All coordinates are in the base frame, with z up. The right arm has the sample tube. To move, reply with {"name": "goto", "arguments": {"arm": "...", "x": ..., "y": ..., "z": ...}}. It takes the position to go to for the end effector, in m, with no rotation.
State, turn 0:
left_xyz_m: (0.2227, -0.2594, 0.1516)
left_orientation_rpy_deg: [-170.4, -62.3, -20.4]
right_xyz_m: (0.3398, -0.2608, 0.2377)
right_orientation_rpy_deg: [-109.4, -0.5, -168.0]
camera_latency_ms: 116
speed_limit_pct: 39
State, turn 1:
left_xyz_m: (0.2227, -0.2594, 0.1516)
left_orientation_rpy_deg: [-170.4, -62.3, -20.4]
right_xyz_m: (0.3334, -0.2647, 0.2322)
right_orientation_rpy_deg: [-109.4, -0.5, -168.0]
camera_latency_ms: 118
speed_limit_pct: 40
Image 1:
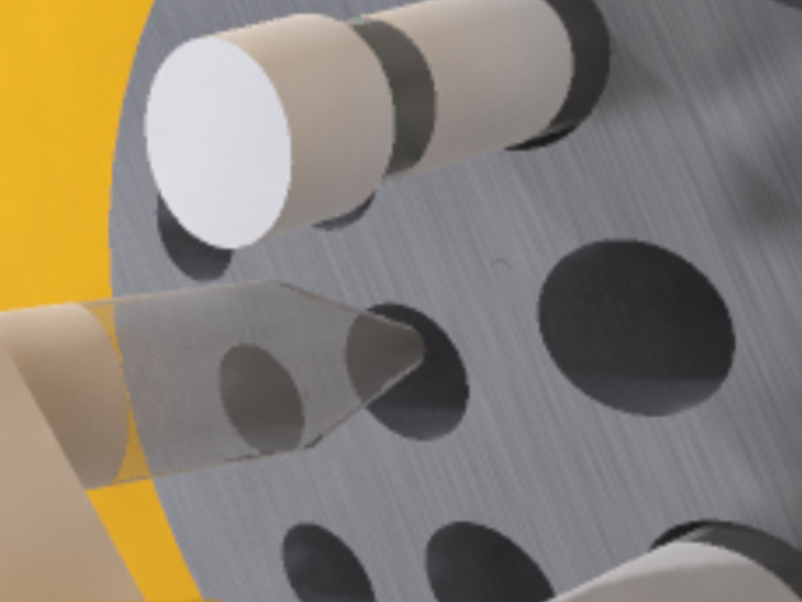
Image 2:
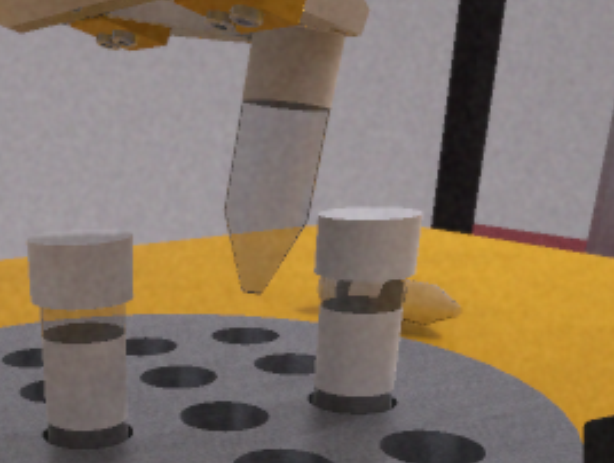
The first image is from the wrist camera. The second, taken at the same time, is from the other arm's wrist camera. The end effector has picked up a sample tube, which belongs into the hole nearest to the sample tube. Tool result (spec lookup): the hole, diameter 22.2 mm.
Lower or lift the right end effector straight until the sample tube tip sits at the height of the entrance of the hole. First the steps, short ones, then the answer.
Now at (0.3334, -0.2647, 0.2322)
Move by (0.0000, 0.0000, -0.0299)
x: 0.3334 + 0.0000 = 0.3334
y: -0.2647 + 0.0000 = -0.2647
z: 0.2322 - 0.0299 = 0.2023
Final answer: {"name": "goto", "arguments": {"arm": "right", "x": 0.3334, "y": -0.2647, "z": 0.2023}}

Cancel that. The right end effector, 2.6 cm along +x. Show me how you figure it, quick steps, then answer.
Now at (0.3334, -0.2647, 0.2322)
Move by (0.0260, 0.0000, 0.0000)
x: 0.3334 + 0.0260 = 0.3594
y: -0.2647 + 0.0000 = -0.2647
z: 0.2322 + 0.0000 = 0.2322
Final answer: {"name": "goto", "arguments": {"arm": "right", "x": 0.3594, "y": -0.2647, "z": 0.2322}}
